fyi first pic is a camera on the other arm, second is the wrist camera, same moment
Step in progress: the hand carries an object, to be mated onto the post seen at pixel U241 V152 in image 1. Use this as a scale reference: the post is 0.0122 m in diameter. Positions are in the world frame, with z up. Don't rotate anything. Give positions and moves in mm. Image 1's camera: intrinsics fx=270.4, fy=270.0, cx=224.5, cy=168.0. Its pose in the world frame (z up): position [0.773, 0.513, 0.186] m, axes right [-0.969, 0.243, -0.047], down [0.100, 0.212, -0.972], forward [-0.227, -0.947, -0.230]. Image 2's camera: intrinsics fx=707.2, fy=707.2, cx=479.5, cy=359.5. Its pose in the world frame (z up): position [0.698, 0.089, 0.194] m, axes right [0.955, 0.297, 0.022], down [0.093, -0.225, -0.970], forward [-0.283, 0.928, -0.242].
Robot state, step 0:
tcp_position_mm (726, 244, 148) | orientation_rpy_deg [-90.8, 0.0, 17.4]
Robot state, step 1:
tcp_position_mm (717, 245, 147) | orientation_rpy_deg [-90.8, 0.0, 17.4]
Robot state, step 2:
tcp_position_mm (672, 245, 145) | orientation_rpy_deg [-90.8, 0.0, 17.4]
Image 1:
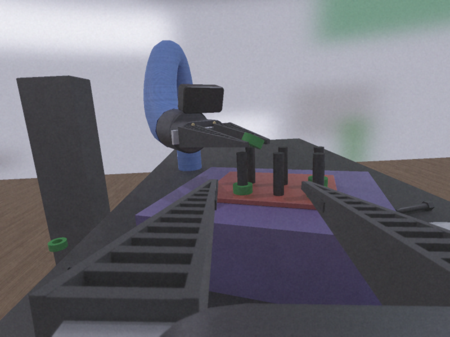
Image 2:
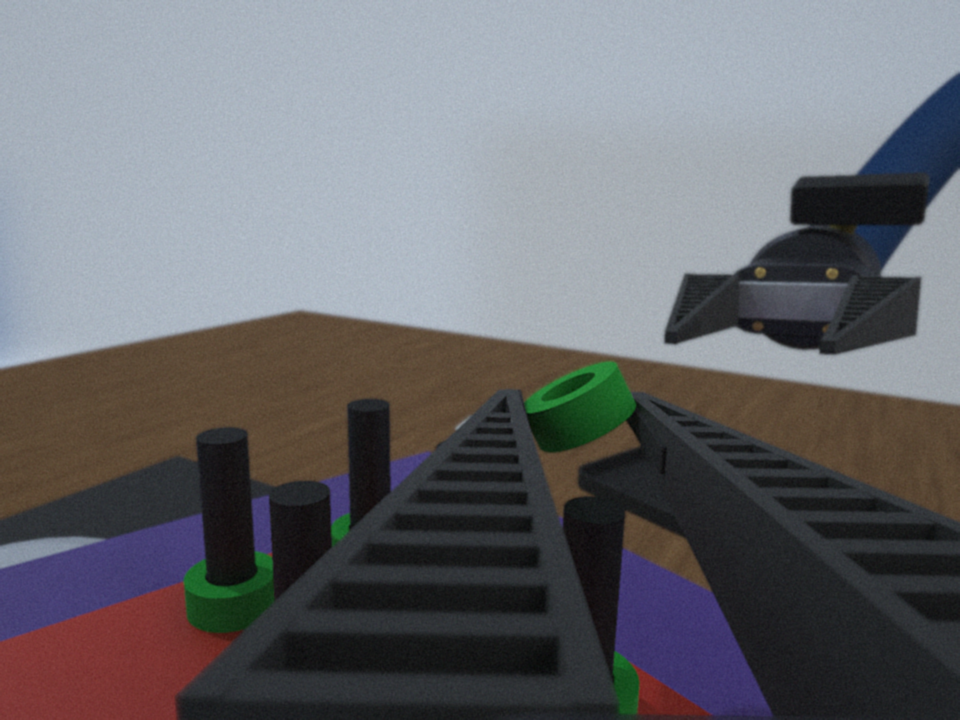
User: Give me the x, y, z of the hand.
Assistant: (672, 245, 145)
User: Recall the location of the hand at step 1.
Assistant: (717, 245, 147)
